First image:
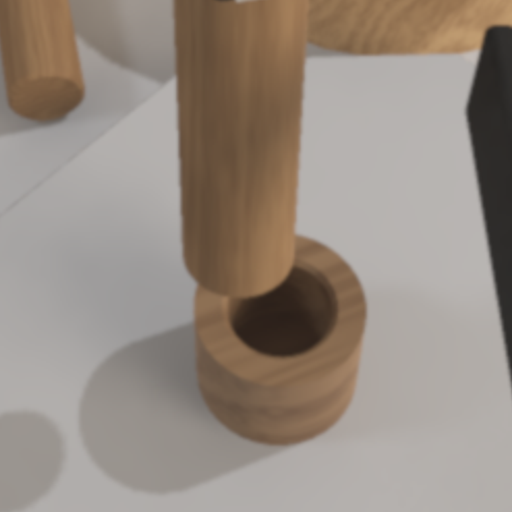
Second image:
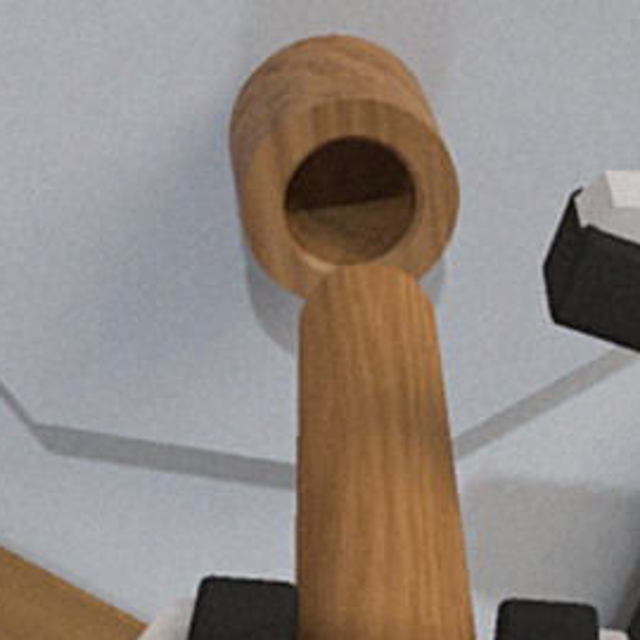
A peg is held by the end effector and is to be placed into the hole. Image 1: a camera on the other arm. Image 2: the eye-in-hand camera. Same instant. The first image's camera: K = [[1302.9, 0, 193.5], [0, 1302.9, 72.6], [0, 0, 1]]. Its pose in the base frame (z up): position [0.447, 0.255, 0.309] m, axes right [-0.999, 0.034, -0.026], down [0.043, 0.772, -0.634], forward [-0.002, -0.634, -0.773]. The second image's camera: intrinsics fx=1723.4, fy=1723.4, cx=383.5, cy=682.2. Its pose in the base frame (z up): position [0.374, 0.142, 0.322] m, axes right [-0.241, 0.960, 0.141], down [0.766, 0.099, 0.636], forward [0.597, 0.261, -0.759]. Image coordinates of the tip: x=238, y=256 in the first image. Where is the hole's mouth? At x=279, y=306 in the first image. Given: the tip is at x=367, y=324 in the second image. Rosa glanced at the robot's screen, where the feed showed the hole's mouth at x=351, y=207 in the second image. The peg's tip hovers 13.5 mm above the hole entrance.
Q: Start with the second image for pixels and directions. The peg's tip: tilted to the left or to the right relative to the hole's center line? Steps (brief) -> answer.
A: Tip at x=367, y=324
30 mm back along its center line: x=377, y=499
If it were straight, that would be at x=419, y=510
The difference has a component of 37.2 px to the left
At about 12.99 px/mm, that's 37.2 / 12.99 = 2.9 mm
Its back end leans asin(2.9 / 30) = 6° that way, so its tip points to the right
Final answer: right
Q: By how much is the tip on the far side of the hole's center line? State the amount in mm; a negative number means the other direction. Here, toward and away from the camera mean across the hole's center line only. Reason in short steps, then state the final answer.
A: The second image: tip at x=367, y=324, hole at x=351, y=207
The first image: tip at x=238, y=256, hole at x=279, y=306
Let g be the gap along the axis, d the offset away from the second image's camera, and s the offset to the right in the second image
s ≈ -1.6 mm
In the second image it looks 10.2 mm out along the axis: 0.43 g + 0.9 d + 0.01 s = 10.2
In the first image it looks 5.2 mm out along the axis: 0.49 g - 0.5 d - 0.71 s = 5.2
Solving: g = 13.4 mm, d = 5.0 mm
Final answer: 5.0
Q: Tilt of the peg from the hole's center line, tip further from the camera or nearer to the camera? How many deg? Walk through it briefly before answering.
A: Tip at x=367, y=324
30 mm back along its center line: x=377, y=499
If it were straight, that would be at x=419, y=510
The difference has a component of 21.1 px nearer to the camera
At about 10.68 px/mm, that's 21.1 / 10.68 = 2.0 mm
Its back end leans asin(2.0 / 30) = 4° that way, so its tip points further from the camera
Final answer: further, 4°
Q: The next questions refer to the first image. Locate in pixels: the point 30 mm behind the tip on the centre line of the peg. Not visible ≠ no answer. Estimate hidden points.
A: x=240, y=61
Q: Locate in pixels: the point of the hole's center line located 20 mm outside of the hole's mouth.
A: x=284, y=214
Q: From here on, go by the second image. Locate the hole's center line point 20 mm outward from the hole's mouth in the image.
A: x=380, y=306
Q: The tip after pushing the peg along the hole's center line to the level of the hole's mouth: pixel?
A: x=348, y=257
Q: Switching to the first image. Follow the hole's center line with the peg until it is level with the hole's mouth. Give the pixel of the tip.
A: x=237, y=315
